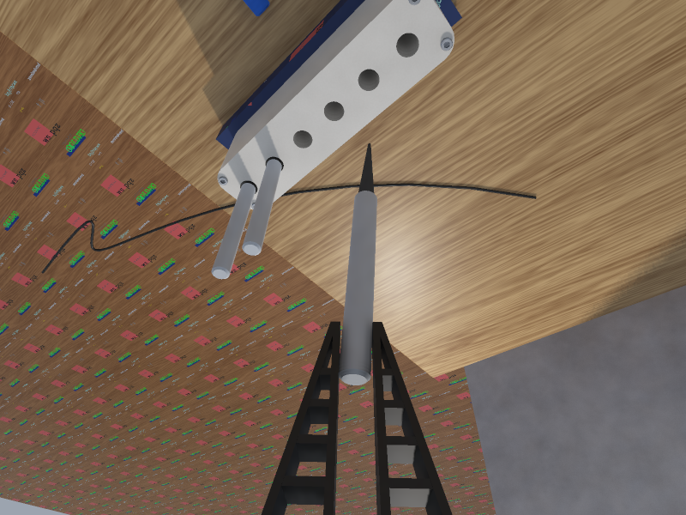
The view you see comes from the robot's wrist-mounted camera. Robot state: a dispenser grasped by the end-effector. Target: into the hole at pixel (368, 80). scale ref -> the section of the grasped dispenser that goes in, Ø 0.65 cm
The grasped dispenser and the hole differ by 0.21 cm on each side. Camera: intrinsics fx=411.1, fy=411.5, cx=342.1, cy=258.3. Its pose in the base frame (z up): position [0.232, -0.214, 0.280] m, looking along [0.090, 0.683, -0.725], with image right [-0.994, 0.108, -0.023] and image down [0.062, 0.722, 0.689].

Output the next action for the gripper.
Swing the dispenser's rear end 4° right and 5° towards the camera, pivoting on its tip. Shift the dispenser 11.0 mm towards the camera. Then slide it straight in.

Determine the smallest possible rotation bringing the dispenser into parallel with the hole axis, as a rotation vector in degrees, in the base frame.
[5, -4, 0]

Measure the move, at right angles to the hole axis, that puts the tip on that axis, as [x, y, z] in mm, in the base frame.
[-1.5, -11.0, 0.0]

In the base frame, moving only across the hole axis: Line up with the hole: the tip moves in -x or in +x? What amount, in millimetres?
-x, 1.5 mm

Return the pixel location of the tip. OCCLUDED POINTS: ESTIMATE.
[369, 144]

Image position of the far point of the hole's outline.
[369, 90]

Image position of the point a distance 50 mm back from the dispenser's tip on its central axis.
[364, 223]

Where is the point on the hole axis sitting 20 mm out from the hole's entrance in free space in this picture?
[369, 96]

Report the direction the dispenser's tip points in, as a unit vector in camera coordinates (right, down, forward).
[0.08, -0.75, 0.66]

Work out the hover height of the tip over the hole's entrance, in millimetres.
44.9 mm

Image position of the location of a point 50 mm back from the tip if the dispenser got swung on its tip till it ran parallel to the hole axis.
[372, 214]

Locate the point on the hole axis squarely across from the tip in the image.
[371, 120]

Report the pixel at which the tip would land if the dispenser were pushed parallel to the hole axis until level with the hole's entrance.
[367, 102]
